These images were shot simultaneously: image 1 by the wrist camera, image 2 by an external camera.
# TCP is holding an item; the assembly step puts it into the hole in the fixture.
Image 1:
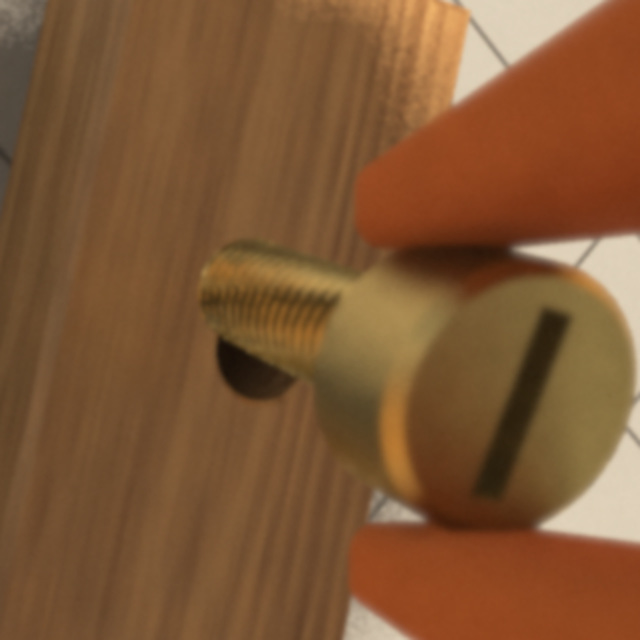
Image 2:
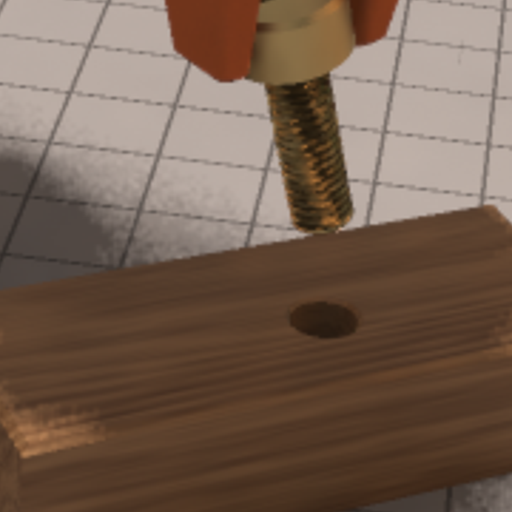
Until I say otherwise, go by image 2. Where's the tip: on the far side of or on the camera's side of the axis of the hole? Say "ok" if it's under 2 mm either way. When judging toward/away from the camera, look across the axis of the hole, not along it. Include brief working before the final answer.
Image 2: tip at [322, 216], hole at [324, 317]
Image 1: tip at [243, 289], hole at [264, 350]
Let g be the gap along the axis, d the offset away from image 2's camera, and s the offset to the right in image 2
s ≈ -1.8 mm
In image 2 it looks 15.2 mm out along the axis: 0.84 g + 0.54 d = 15.2
In image 1 it looks -1.7 mm out along the axis: 0.51 g - 0.63 d + 0.59 s = -1.7
Solving: g = 11.5 mm, d = 10.3 mm
Answer: far side
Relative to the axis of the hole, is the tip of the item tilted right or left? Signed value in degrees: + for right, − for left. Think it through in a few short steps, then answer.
Tip at [322, 216]
30 mm back along its center line: [292, 54]
If it were straight, that would be at [339, 42]
The difference has a component of 45.6 px left
At about 6.81 px/mm, that's 45.6 / 6.81 = 6.7 mm
Its tail end leans asin(6.7 / 30) = 13° that way, so its tip points right
Answer: 13
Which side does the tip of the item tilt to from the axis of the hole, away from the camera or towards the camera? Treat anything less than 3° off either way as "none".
away
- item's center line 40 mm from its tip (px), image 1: [511, 401]
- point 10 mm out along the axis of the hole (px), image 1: [318, 348]
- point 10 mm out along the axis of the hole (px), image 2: [330, 260]
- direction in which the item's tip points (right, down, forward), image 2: [0.10, 0.82, 0.56]
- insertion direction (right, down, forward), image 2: [-0.12, 0.88, 0.46]
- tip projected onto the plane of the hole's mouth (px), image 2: [316, 280]
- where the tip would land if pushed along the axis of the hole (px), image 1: [186, 296]
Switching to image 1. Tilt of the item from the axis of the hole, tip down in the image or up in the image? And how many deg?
up, 14°
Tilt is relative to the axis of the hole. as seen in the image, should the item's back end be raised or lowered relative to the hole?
it should be raised.
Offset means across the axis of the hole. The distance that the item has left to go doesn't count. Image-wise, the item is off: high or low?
High
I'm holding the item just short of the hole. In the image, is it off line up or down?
up
